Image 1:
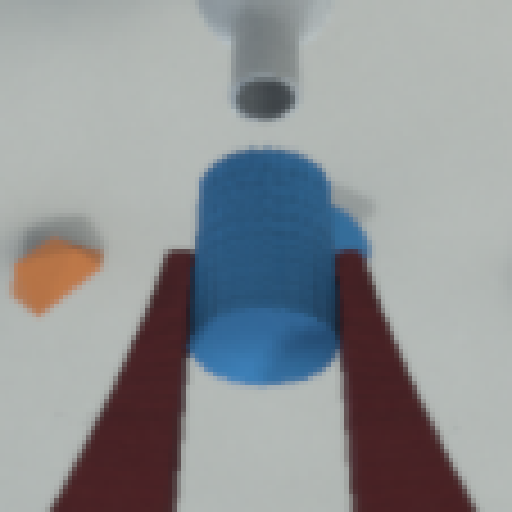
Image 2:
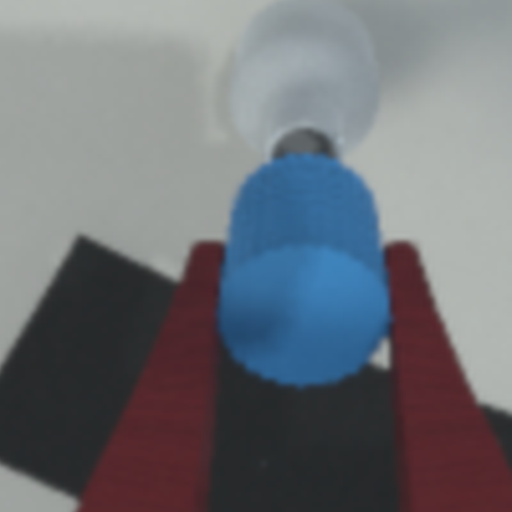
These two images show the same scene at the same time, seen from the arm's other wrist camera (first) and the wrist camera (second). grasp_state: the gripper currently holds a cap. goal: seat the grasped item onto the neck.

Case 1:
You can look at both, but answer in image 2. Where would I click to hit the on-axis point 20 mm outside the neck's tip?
(304,209)
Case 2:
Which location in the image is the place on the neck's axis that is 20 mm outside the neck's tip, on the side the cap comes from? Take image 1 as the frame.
(265,189)
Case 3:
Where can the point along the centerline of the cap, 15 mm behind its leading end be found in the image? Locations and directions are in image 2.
(304,264)
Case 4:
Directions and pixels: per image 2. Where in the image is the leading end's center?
(304,216)
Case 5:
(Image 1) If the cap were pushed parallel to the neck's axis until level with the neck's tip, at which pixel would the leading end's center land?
(265,96)
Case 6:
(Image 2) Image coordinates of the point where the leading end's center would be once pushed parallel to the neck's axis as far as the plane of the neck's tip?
(304,161)
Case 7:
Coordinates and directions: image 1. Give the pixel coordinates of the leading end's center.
(265,190)
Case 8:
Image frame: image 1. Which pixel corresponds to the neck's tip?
(265,99)
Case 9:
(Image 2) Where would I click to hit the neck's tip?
(304,156)
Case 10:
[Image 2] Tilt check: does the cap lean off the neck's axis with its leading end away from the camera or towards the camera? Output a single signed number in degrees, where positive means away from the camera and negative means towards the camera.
0
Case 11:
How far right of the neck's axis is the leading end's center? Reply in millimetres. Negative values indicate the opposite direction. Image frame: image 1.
0.0
